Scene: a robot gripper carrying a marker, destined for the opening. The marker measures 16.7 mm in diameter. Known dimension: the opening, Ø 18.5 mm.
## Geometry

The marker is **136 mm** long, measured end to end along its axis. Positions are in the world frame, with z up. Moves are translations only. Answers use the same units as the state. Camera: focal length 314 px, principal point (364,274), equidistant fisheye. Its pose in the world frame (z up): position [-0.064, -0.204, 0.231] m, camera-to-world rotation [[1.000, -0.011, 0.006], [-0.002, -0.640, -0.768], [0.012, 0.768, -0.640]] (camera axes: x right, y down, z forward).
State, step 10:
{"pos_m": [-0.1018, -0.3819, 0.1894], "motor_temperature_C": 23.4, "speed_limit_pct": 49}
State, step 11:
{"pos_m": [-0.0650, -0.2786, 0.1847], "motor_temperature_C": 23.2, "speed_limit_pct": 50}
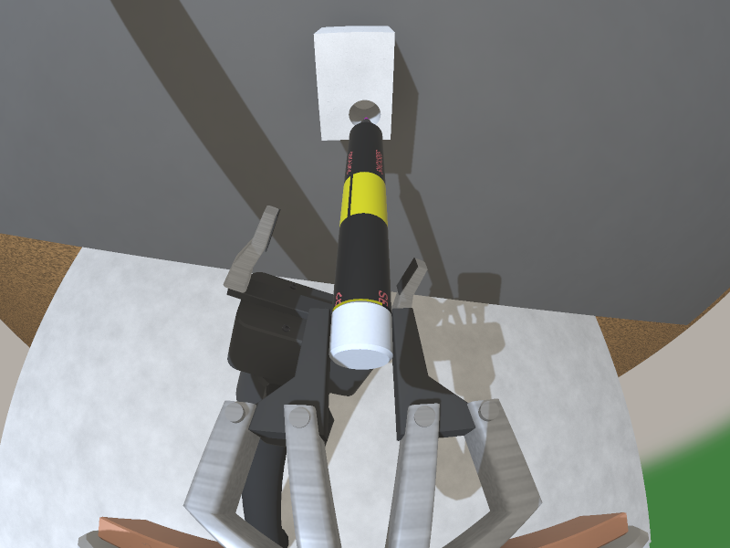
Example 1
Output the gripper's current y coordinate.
-0.2786 m
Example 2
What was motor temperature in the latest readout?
23.2 C
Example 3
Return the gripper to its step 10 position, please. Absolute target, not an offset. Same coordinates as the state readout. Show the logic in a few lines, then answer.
Now at [-0.0650, -0.2786, 0.1847]
Move by [-0.0368, -0.1033, 0.0047]
x: -0.0650 - 0.0368 = -0.1018
y: -0.2786 - 0.1033 = -0.3819
z: 0.1847 + 0.0047 = 0.1894
Answer: [-0.1018, -0.3819, 0.1894]
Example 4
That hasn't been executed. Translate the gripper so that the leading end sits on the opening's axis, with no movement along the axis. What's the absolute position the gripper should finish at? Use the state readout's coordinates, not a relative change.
[-0.0658, -0.2788, 0.1847]
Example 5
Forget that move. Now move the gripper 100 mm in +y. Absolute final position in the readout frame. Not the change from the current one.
[-0.0650, -0.1786, 0.1847]
